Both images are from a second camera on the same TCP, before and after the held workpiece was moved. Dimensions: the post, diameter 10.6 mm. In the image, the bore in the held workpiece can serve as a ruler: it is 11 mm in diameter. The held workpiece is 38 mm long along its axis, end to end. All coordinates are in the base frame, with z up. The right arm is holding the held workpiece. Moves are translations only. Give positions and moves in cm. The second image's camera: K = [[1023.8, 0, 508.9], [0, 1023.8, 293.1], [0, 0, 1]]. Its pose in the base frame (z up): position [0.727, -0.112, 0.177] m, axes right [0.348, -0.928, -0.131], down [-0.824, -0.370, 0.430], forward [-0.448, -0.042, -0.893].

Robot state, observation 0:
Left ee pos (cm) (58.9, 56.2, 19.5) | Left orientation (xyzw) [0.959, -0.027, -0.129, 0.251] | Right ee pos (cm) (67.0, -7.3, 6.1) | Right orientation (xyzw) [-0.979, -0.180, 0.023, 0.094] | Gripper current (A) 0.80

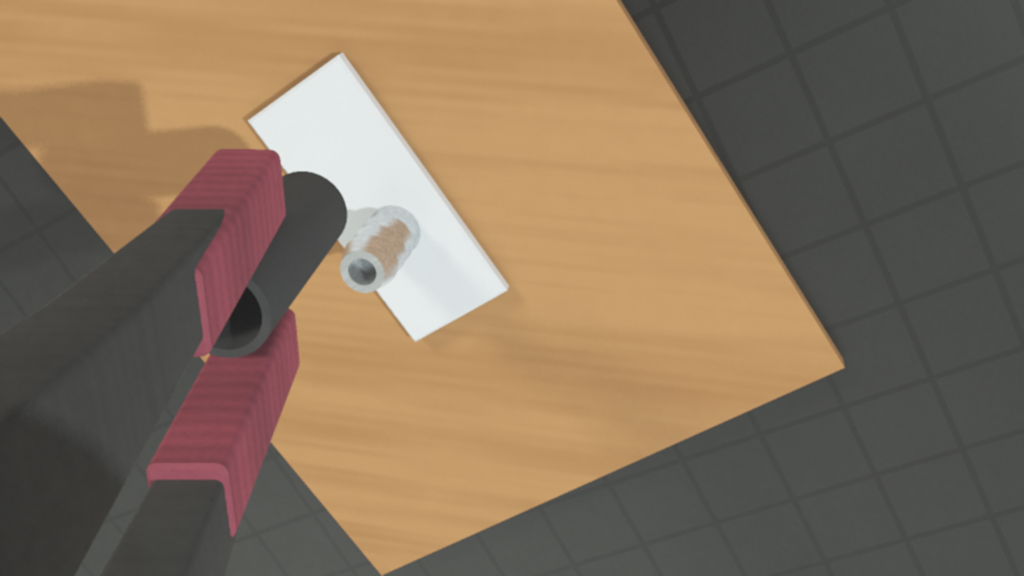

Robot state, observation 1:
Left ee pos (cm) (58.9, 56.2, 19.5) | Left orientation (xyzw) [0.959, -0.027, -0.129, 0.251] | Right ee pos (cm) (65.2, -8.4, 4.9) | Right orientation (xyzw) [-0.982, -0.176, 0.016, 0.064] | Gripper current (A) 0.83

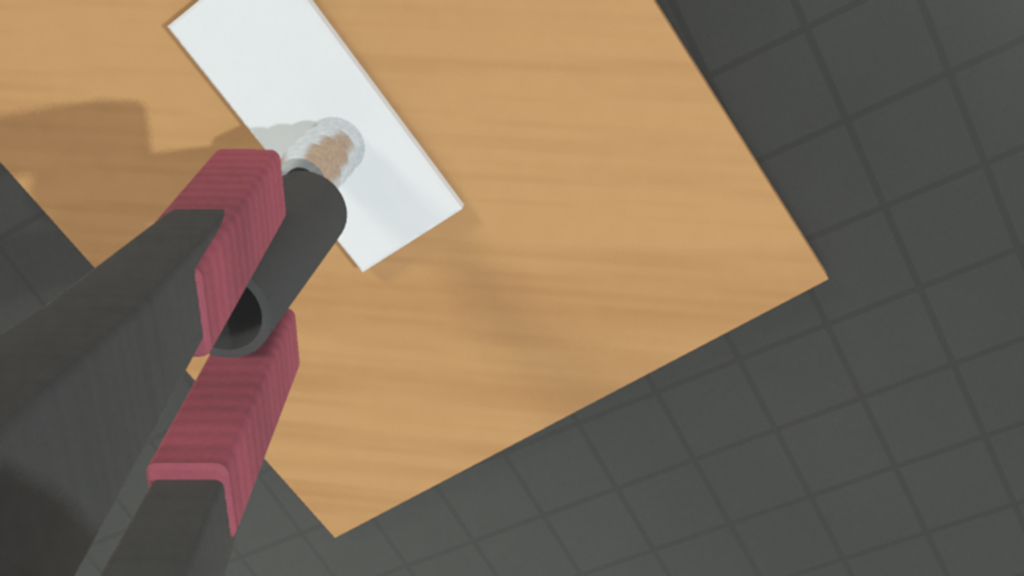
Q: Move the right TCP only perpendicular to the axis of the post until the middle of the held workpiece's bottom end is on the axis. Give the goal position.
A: (65.6, -8.2, 4.9)
